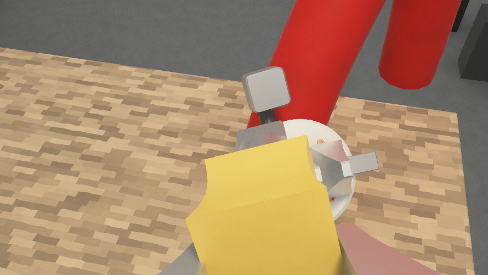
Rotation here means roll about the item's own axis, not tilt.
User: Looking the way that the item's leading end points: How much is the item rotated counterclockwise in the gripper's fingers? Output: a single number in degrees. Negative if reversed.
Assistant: 7.1
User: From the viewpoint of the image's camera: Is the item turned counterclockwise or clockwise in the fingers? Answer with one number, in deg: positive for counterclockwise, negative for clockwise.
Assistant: 7.1
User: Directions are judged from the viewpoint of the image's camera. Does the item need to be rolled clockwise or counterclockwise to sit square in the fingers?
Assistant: clockwise
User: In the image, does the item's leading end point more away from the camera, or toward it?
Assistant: away
